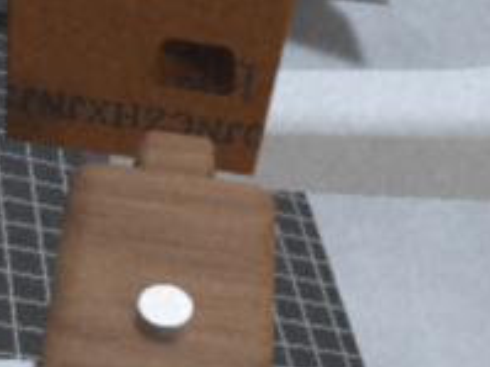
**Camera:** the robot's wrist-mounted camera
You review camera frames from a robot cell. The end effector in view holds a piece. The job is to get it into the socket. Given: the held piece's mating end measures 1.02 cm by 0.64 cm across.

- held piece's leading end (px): (176,153)
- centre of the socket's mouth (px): (194,66)
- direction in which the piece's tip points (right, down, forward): [0.02, -0.81, 0.58]
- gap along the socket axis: 16 mm
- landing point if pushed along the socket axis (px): (184,71)
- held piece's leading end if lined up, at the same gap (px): (187,148)

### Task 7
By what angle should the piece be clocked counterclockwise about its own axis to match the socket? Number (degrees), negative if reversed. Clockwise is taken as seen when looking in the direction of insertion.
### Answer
-0.6

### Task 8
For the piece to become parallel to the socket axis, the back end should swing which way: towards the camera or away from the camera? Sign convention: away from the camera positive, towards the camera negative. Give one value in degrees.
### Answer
0.0

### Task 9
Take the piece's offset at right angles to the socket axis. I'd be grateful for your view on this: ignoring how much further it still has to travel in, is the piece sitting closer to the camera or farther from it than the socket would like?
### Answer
farther
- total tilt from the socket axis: 0.0 degrees
